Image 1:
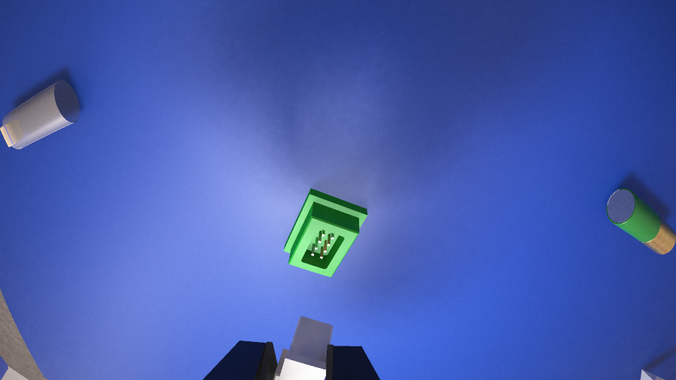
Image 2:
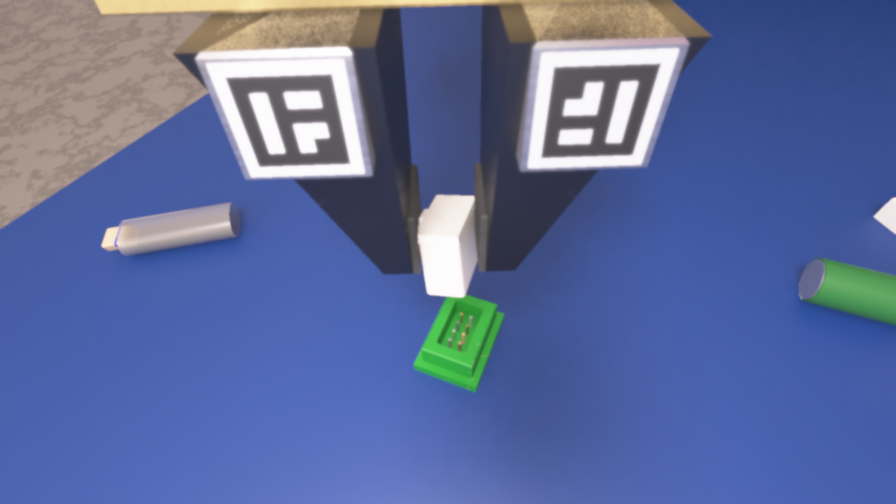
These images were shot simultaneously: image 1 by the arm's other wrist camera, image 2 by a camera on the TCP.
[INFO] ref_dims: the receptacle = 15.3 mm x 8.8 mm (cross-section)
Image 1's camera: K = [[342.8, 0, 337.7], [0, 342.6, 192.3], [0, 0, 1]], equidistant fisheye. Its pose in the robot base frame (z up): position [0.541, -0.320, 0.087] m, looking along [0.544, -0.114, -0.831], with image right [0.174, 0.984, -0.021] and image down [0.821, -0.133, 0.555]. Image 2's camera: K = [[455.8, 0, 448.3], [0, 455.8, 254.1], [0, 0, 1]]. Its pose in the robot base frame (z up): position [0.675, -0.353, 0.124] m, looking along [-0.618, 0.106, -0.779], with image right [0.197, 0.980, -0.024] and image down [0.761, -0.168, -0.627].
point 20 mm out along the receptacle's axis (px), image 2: (460, 285)
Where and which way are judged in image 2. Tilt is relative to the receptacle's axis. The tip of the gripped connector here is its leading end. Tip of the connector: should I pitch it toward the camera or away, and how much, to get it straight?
Away, 16.2°
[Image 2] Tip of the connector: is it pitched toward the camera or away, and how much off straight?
Toward, 16.2°
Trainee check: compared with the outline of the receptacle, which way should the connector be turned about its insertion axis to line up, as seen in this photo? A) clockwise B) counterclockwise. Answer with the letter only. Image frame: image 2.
A
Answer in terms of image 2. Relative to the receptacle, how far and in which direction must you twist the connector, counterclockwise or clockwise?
Twist it 8.2° clockwise.
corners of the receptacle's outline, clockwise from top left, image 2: (456, 299), (484, 309), (465, 353), (435, 343)
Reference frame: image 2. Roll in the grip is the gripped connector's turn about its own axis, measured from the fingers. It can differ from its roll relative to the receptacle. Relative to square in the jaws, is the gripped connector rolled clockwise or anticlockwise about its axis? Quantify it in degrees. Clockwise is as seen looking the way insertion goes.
clockwise, 16.0°
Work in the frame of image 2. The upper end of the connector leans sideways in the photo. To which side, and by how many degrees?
Left, 4.7°
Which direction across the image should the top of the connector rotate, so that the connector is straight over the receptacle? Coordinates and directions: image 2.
Right
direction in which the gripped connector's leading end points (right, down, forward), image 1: [0.10, -0.30, 0.95]
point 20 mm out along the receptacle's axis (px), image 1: (317, 301)
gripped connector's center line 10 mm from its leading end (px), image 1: (302, 368)
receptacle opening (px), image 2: (460, 325)
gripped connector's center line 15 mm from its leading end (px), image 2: (446, 218)
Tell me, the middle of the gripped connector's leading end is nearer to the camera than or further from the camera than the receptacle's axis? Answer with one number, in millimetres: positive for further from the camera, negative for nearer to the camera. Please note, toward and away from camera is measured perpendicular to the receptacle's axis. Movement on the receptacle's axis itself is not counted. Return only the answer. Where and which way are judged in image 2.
-4.1
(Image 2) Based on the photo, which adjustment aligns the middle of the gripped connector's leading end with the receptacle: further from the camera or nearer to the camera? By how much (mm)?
further, 4.1 mm
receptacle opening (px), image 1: (322, 250)
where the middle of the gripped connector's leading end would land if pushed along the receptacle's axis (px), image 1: (317, 259)
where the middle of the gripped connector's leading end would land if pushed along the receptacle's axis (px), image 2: (455, 338)
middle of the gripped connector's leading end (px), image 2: (453, 275)
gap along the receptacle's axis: 29.8 mm
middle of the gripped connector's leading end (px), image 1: (309, 340)
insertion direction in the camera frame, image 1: [0.02, -0.56, 0.83]
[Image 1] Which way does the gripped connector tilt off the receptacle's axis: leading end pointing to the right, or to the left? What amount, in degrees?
right, 5.9°
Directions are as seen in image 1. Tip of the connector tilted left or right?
Right
